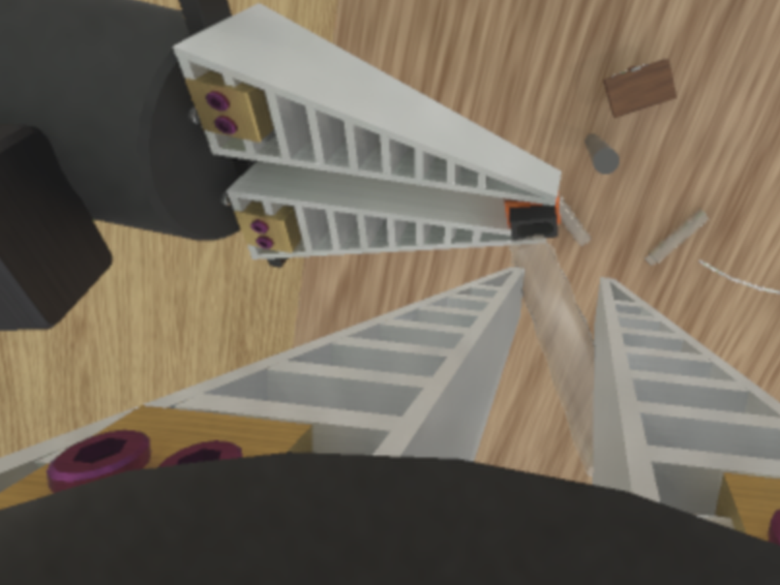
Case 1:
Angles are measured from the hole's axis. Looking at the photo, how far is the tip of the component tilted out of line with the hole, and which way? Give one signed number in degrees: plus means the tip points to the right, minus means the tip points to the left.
-13°
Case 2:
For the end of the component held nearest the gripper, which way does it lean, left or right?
right
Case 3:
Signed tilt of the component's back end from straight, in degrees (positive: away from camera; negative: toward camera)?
+4°
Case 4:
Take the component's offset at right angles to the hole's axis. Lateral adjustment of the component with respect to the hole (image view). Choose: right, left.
Right
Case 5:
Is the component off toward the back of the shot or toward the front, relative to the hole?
Toward the front
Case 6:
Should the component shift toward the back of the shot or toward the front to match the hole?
Toward the back
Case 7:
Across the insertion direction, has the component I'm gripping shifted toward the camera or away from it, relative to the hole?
It has shifted toward the camera.
